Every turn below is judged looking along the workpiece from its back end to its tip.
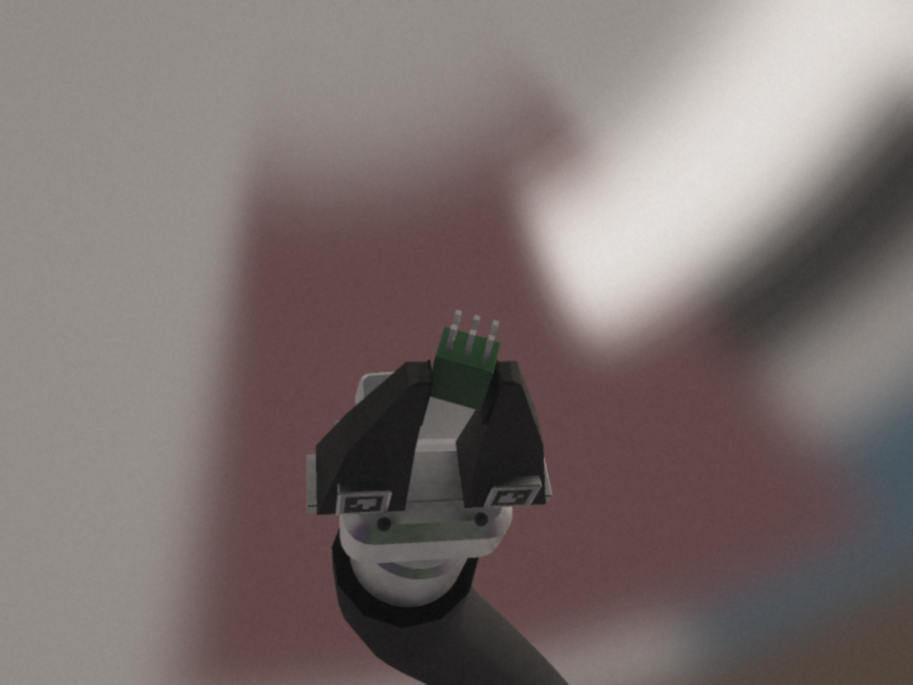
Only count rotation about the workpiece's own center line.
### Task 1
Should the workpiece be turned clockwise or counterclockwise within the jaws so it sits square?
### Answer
clockwise
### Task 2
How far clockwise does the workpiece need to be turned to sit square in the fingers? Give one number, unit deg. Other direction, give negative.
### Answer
21
